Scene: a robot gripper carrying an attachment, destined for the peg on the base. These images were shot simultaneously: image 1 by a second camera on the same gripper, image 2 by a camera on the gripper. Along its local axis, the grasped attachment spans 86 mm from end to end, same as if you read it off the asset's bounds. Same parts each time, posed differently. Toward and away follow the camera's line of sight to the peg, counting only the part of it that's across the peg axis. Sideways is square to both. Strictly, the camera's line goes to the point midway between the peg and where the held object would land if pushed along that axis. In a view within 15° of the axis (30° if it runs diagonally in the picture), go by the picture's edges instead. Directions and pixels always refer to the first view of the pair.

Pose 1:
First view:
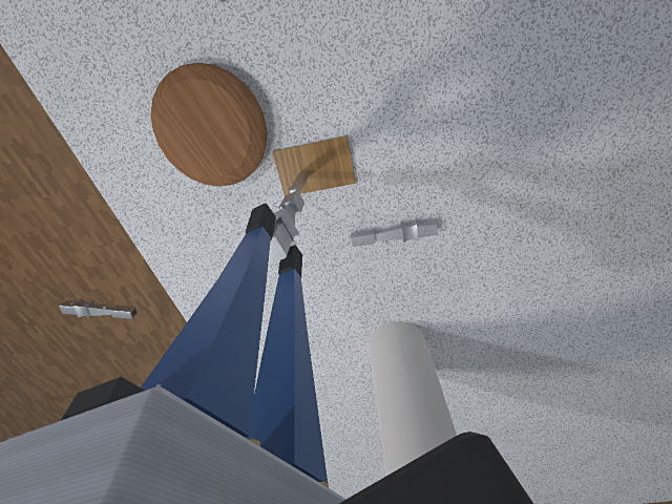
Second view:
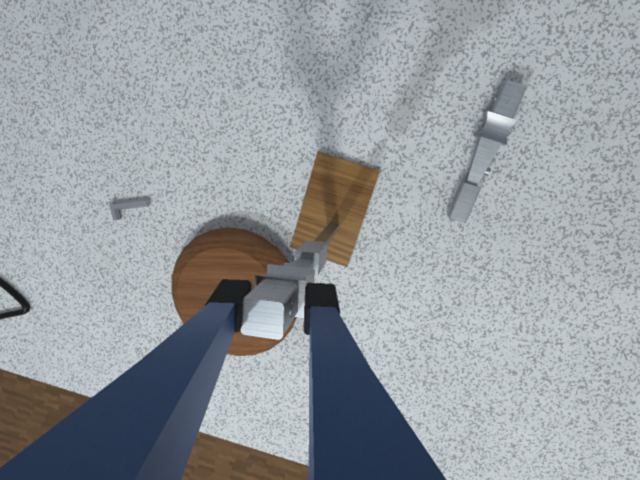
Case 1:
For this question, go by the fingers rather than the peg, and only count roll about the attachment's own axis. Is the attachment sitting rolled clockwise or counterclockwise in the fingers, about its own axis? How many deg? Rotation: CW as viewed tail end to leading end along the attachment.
0°

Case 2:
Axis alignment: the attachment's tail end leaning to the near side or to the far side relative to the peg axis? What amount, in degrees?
1° to the near side

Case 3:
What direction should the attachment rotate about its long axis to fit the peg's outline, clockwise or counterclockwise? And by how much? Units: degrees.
14° clockwise

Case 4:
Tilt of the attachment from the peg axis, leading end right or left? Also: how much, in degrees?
1° left

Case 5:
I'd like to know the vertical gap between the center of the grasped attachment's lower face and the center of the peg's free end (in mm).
13

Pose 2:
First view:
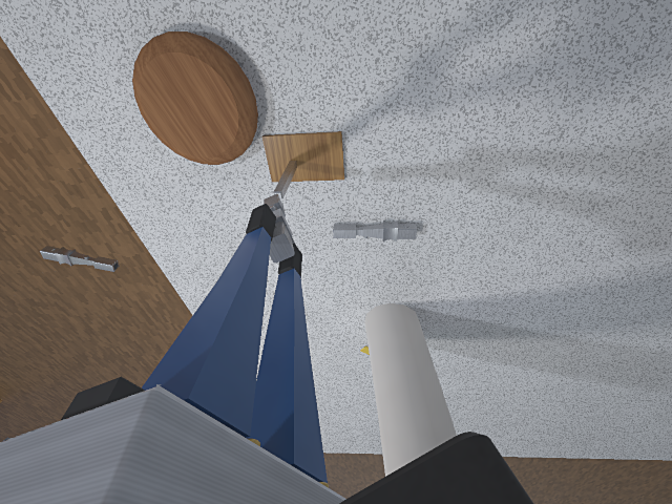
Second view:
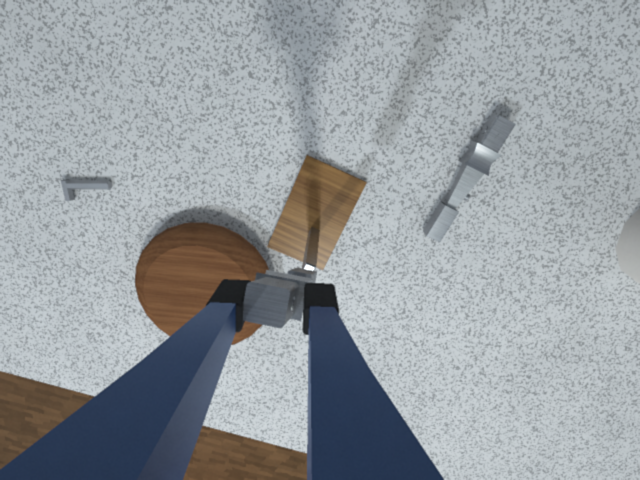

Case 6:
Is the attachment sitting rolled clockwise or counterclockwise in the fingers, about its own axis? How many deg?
8° clockwise

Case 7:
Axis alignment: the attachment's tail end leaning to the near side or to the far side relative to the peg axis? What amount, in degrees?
20° to the near side

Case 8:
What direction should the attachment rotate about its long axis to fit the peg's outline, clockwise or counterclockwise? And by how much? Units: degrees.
15° clockwise

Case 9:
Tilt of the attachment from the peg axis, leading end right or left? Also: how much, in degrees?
8° left

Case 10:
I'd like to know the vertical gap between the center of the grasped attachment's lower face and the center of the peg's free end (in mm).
14

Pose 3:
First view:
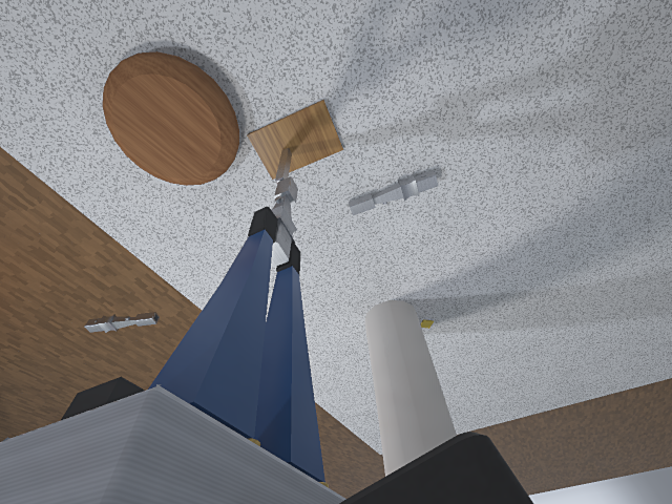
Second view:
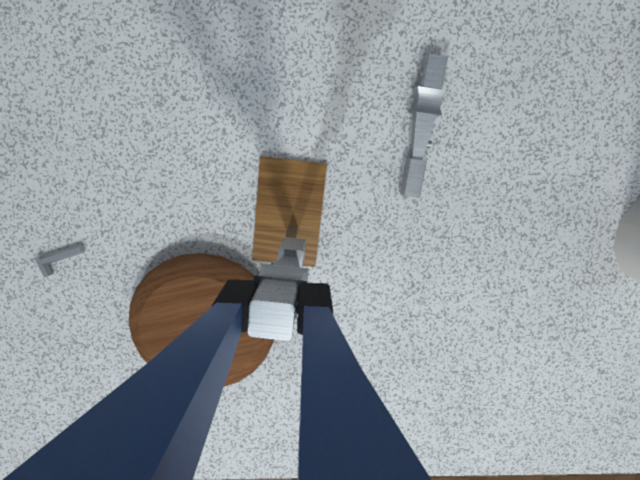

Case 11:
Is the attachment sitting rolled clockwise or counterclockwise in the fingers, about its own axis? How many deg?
3° clockwise

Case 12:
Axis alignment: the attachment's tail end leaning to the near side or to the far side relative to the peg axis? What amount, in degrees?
2° to the near side

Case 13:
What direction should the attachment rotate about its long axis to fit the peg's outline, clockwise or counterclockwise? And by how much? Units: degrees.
0°

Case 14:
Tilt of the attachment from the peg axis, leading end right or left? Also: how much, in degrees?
2° right

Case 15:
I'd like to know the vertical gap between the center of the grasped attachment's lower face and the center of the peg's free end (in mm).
2

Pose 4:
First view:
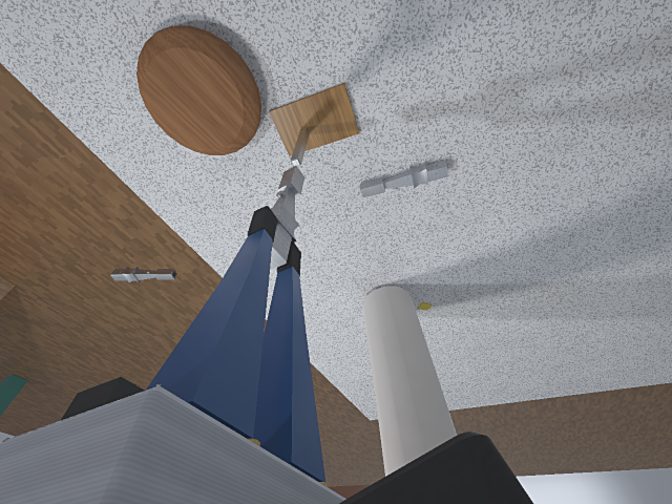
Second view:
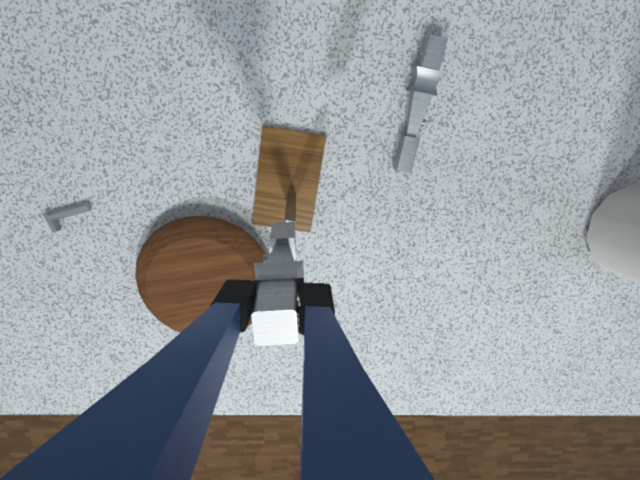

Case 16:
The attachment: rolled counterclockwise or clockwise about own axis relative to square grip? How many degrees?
5° counterclockwise

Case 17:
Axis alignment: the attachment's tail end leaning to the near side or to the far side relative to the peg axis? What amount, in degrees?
0°

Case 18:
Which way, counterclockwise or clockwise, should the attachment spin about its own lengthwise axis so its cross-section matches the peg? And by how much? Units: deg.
11° clockwise

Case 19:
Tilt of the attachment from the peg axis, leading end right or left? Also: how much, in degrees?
0°

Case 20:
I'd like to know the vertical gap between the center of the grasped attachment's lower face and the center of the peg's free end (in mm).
26
